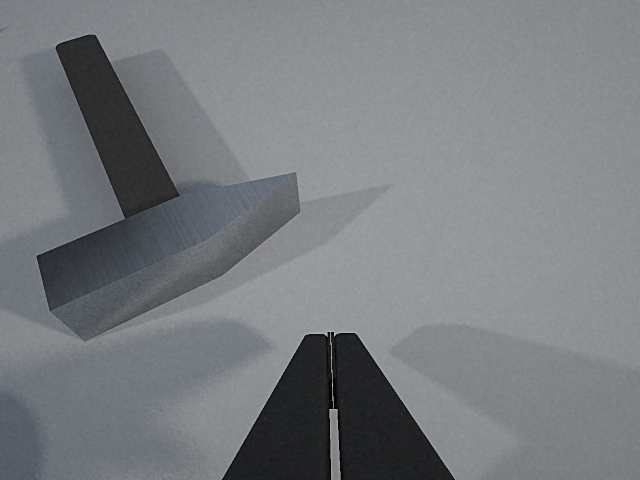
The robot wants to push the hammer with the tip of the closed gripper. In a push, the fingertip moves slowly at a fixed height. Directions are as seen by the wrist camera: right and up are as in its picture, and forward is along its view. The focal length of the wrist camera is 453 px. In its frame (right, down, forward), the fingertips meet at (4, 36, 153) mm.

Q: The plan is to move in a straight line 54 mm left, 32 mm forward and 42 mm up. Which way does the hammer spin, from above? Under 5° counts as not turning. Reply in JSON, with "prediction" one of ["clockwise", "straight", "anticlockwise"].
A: {"prediction": "anticlockwise"}
